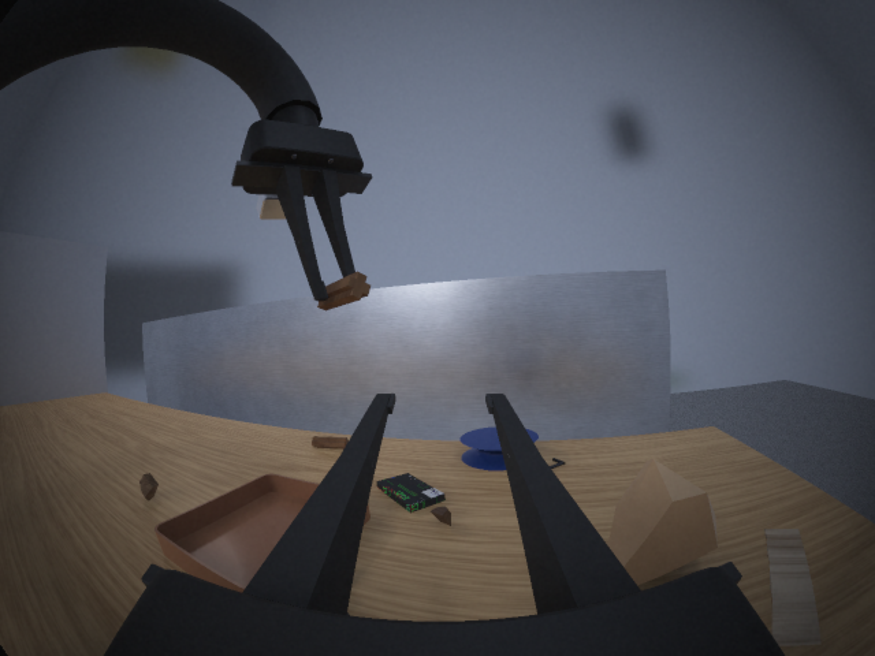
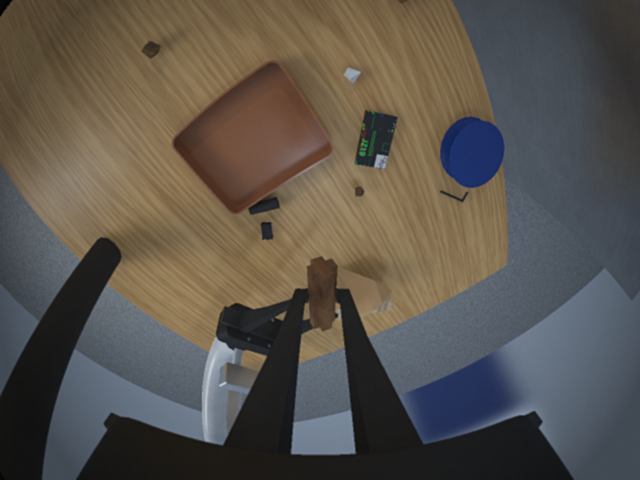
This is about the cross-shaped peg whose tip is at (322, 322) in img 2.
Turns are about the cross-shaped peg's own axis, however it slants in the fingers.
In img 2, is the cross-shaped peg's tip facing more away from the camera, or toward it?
Away
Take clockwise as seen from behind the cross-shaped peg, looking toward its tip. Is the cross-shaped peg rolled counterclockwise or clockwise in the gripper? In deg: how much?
26 degrees counterclockwise
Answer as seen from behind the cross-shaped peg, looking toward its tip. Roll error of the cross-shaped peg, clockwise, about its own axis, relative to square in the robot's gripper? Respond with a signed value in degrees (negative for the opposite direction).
-26
